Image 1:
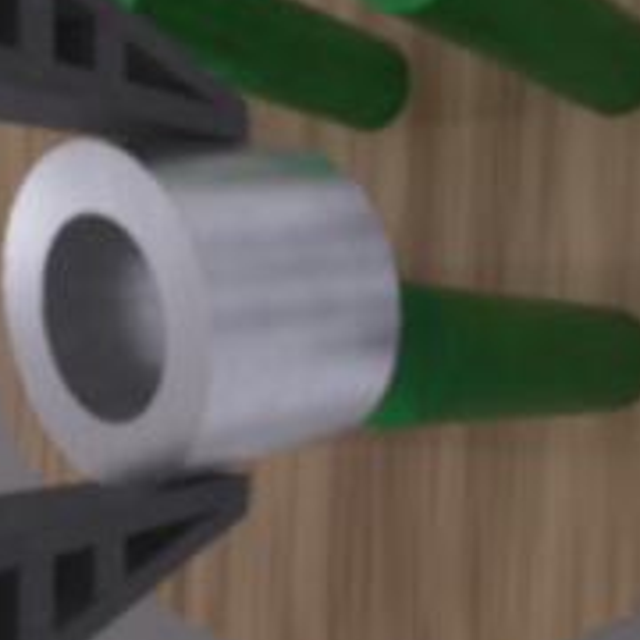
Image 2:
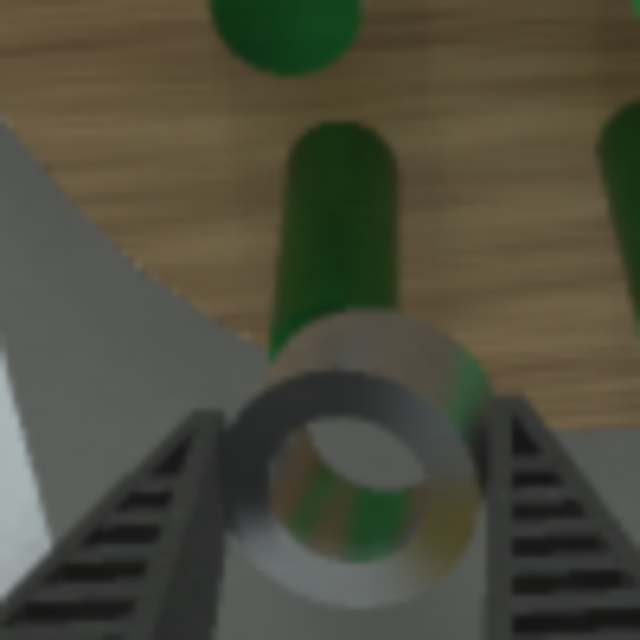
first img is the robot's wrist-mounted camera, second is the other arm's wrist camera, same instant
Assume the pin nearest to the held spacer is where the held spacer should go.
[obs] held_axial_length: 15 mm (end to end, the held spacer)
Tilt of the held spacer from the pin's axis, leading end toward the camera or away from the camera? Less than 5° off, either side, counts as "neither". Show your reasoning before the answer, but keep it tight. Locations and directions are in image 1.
If it were straight, the held spacer would be seen about 42° from end-on
It's seen about 53° from end-on
Its rear end leans 53 - 42 = 11° away from the camera, so its leading end points toward the camera
Answer: toward
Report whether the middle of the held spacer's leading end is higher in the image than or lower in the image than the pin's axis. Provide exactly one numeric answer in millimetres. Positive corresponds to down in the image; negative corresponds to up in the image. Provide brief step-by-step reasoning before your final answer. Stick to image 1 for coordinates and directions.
Leading end at (295, 293), pin at (387, 354)
Gap along the axis ≈ 11.7 mm
Pushed straight on, it lands at (391, 302)
Its miss has a component of 51.3 px up in the image
Scale that way ≈ 11.14 px/mm
Offset = 51.3 / 11.14 = 4.6 mm
Answer: -4.6
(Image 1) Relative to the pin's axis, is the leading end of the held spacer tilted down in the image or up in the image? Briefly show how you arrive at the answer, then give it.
Leading end at (295, 293)
10 mm back along its center line: (173, 309)
If it were straight, that would be at (191, 283)
The difference has a component of 26.5 px down in the image
At about 14.08 px/mm, that's 26.5 / 14.08 = 1.9 mm
Its rear end leans asin(1.9 / 10) = 11° that way, so its leading end points up in the image
Answer: up
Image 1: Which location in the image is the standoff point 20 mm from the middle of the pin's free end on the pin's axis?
(206, 349)
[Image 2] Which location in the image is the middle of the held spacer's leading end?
(381, 422)
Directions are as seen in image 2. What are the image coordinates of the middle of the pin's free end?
(335, 359)
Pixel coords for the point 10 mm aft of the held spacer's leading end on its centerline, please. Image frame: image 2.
(359, 467)
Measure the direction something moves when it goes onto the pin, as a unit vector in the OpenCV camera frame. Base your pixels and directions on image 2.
[-0.12, -0.55, 0.83]
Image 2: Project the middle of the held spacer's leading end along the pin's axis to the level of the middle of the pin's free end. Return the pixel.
(380, 357)
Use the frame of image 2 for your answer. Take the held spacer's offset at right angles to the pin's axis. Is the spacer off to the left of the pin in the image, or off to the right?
It's off to the right.
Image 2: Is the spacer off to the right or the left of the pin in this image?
The right
